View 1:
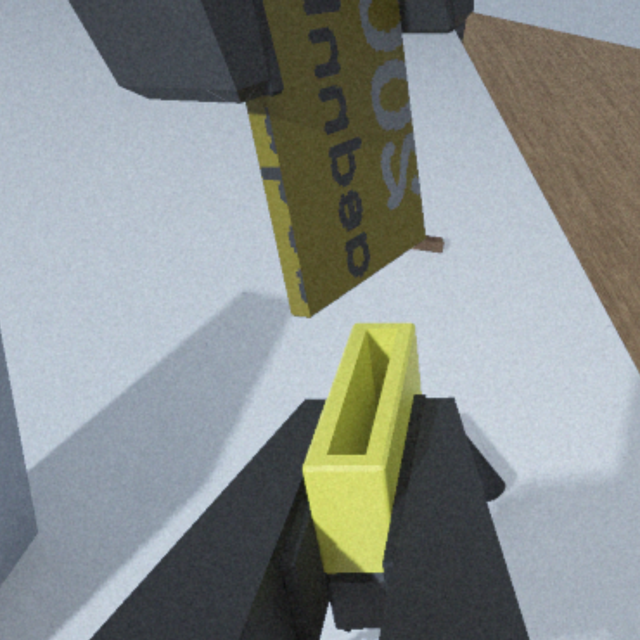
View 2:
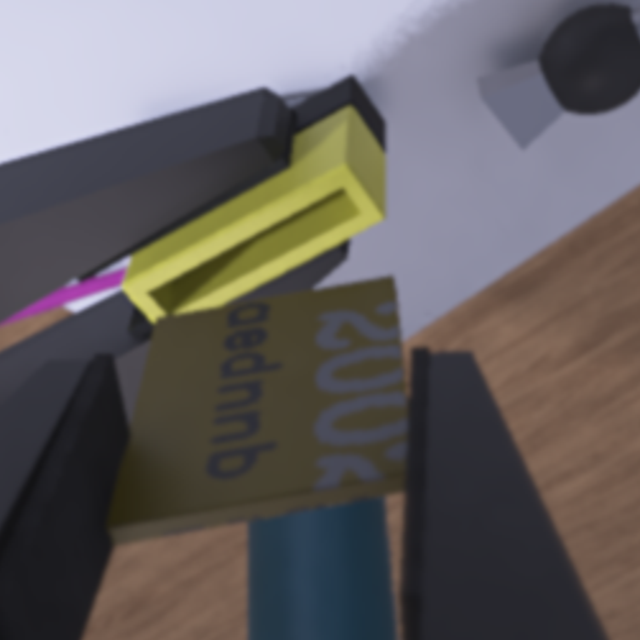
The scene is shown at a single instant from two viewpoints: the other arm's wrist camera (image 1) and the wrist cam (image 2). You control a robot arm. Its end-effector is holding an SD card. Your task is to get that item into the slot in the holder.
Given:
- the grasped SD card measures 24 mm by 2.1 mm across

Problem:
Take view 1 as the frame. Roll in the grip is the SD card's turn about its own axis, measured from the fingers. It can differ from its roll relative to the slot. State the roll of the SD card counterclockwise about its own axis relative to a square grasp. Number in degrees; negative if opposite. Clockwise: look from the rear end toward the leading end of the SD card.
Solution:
7.6

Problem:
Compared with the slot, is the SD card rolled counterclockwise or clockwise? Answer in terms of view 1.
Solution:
clockwise

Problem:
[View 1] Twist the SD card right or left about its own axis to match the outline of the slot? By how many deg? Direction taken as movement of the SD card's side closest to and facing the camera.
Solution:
21.1° right

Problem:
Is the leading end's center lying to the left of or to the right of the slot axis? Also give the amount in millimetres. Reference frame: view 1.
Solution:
1.6 mm right

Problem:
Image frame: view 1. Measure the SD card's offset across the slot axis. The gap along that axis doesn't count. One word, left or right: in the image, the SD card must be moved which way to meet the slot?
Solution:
left

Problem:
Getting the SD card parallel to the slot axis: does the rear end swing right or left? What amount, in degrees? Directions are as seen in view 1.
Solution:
1.8° right

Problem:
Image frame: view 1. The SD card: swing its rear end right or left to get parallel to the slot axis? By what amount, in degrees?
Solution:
1.8° right

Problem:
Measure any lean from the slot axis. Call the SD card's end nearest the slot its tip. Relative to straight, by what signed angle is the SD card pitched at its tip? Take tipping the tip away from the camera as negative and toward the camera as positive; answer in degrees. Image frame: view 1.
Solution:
+4.7°

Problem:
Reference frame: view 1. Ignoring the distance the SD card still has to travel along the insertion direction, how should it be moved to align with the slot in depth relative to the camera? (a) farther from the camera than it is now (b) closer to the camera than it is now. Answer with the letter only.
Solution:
b

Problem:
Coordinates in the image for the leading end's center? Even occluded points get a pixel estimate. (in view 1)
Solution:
(366, 274)

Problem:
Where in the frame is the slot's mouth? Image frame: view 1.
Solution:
(366, 384)

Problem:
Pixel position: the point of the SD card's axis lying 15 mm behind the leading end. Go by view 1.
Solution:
(342, 125)

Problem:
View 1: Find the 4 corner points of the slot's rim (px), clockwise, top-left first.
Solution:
(366, 328), (397, 328), (366, 454), (326, 455)

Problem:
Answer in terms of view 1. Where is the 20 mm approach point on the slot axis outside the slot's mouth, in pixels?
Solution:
(341, 206)

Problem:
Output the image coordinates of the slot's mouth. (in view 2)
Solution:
(252, 253)

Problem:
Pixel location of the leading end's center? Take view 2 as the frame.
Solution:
(277, 303)

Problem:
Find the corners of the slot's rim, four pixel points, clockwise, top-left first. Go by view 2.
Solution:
(145, 292), (342, 186), (362, 213), (167, 316)

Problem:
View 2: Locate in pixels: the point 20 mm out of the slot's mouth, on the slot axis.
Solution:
(233, 366)

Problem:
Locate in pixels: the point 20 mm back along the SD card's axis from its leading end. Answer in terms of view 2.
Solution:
(269, 419)

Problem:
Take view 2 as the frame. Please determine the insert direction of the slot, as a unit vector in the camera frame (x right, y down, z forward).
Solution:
[-0.09, -0.61, 0.79]

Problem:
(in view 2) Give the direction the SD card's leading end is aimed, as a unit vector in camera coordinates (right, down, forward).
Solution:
[-0.13, -0.55, 0.83]

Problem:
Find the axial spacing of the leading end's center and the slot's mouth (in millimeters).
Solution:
11.3

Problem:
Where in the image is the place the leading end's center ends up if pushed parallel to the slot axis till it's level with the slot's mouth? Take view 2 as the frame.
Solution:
(285, 243)

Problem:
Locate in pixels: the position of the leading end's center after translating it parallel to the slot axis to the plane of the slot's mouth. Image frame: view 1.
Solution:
(378, 366)

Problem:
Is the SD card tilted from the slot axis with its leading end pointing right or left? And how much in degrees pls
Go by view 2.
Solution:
1.3° left

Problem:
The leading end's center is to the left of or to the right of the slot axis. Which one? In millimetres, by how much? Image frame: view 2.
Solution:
3.3 mm right

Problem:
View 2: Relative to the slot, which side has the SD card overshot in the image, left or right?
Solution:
Right

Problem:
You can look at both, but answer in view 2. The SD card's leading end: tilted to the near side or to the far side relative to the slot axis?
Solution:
far side

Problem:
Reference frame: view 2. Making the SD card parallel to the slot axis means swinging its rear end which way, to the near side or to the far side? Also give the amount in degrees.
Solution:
4.9° to the far side

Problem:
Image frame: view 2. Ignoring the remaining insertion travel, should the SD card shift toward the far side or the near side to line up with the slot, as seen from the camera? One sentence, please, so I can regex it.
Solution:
It should shift toward the far side.

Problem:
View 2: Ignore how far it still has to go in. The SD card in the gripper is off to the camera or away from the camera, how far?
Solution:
To the camera, 1.9 mm.
